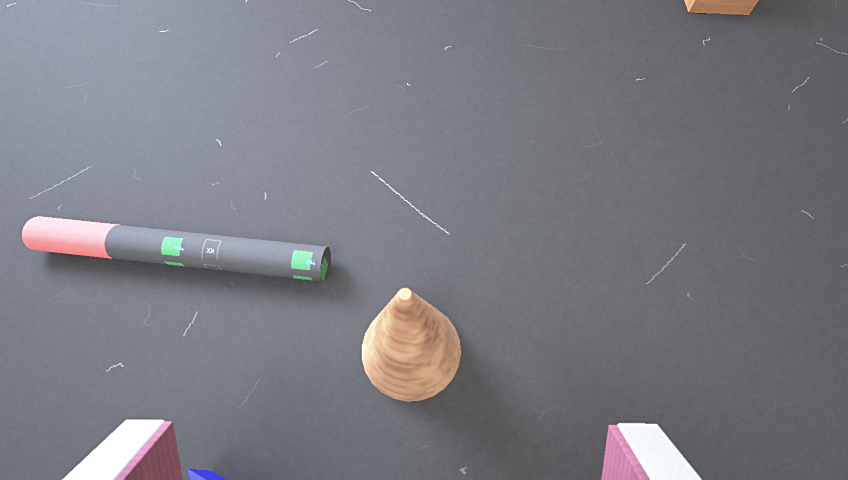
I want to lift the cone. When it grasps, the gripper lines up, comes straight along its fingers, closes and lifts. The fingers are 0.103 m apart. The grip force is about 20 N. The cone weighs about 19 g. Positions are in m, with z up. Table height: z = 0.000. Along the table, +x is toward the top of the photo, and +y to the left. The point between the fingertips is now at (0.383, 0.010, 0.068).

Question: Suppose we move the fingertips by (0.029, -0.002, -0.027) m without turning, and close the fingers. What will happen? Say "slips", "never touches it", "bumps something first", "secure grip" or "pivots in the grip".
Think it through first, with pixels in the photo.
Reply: Open fingertips: (248, 366) and (561, 368)
Their height above the table: 0.041 m
Way in: clear.
Between the pads: nothing. They close 0.004 m short of it.
Answer: never touches it

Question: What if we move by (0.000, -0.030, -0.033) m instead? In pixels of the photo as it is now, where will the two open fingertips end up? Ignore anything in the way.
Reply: (327, 464) and (661, 467)

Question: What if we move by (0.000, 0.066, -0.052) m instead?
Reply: (64, 467) and (359, 469)

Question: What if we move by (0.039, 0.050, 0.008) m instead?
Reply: (23, 298) and (399, 300)

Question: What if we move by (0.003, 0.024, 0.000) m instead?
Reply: (88, 446) and (503, 449)

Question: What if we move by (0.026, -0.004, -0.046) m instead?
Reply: (271, 386) and (554, 388)

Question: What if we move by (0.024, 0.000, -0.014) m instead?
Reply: (225, 370) and (569, 373)
